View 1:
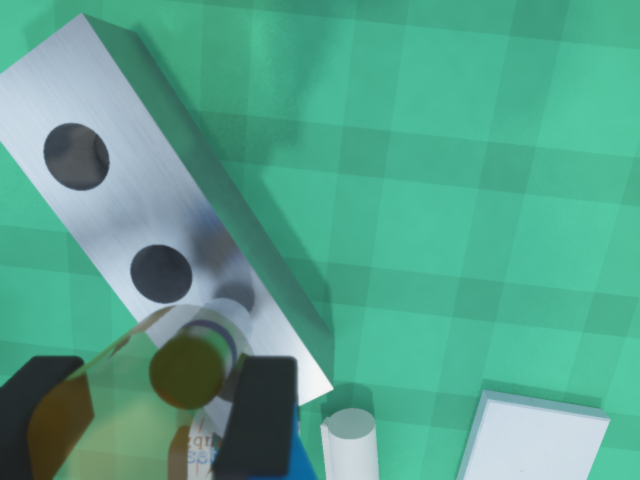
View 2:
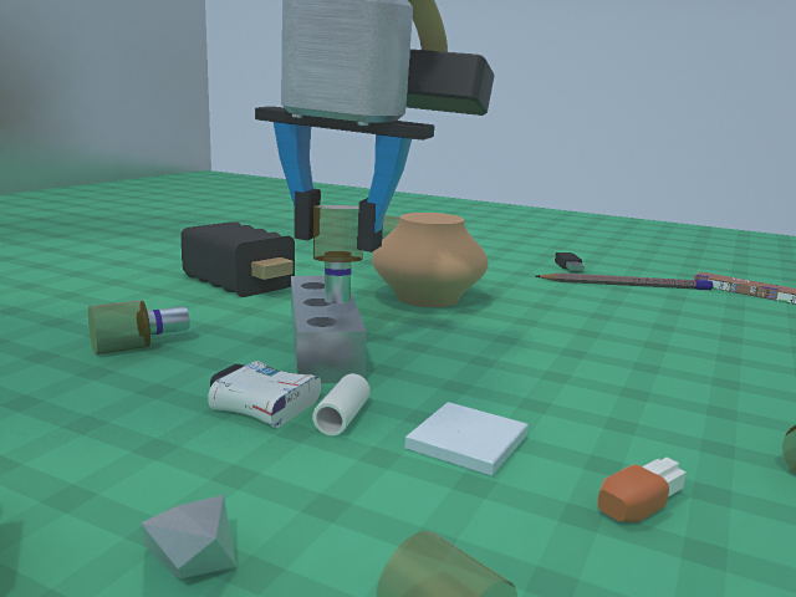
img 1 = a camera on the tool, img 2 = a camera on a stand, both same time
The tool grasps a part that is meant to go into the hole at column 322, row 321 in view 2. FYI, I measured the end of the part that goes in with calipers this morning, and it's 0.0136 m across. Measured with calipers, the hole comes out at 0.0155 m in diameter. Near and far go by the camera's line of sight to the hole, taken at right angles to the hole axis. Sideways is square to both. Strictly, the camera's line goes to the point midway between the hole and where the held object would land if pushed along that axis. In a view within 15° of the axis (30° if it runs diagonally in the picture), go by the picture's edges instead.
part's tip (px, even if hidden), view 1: (225, 324)
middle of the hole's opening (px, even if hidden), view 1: (235, 377)
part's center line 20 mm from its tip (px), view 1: (194, 363)
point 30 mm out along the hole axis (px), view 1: (201, 463)
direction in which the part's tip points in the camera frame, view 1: [0.09, -0.20, 0.98]
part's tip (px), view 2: (337, 301)
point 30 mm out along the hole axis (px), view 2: (322, 263)
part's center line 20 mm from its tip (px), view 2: (338, 263)
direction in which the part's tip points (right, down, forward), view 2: [-0.03, 0.98, 0.20]
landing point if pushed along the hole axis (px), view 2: (337, 311)
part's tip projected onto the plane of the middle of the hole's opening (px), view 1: (231, 314)
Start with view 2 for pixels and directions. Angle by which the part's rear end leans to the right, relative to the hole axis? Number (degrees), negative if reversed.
0
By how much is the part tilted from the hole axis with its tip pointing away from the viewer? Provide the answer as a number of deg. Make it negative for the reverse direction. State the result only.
-5
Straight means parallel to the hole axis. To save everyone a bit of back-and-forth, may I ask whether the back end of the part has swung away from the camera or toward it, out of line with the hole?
Away
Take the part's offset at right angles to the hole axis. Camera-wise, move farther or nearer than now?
Nearer
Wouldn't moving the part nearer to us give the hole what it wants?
Yes
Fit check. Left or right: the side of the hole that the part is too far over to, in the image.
Right
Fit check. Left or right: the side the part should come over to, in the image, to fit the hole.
Left
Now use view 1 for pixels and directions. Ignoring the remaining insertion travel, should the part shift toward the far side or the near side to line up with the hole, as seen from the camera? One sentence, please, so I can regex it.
It should shift toward the far side.
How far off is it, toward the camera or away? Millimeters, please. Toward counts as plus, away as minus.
+16.2 mm
